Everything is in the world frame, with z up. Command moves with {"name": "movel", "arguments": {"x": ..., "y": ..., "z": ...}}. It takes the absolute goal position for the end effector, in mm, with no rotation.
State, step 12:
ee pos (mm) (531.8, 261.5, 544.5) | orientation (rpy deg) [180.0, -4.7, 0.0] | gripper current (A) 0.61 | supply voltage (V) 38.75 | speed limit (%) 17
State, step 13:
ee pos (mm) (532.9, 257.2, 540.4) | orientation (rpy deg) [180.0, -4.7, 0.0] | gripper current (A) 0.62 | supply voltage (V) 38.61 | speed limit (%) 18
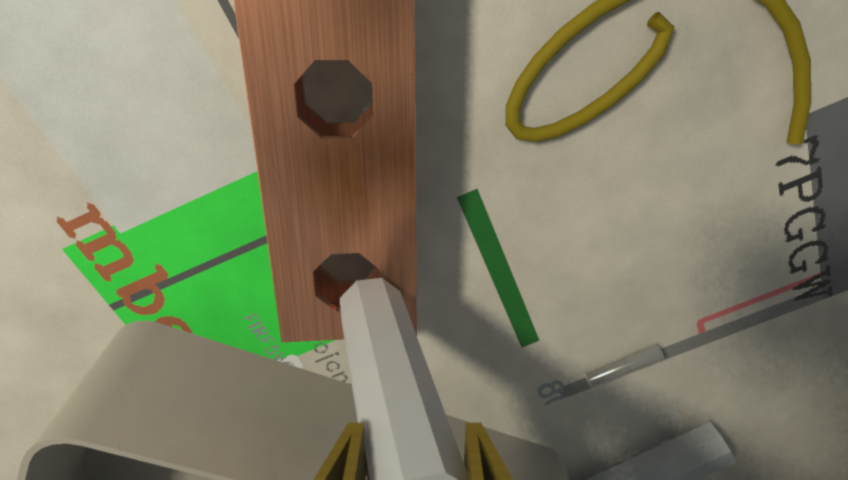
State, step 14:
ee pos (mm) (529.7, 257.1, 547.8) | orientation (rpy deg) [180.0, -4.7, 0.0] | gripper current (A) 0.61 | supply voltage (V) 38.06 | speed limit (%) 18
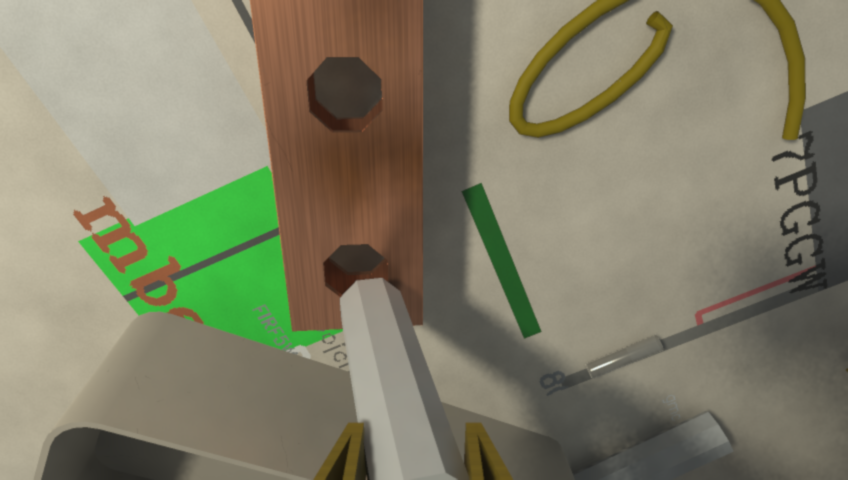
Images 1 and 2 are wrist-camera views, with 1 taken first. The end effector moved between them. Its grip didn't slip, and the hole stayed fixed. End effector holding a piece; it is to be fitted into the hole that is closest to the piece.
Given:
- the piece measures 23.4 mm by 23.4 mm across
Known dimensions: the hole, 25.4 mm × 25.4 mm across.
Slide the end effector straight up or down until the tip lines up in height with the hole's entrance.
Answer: {"name": "movel", "arguments": {"x": 529.7, "y": 257.1, "z": 537.3}}
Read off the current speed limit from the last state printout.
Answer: 18%
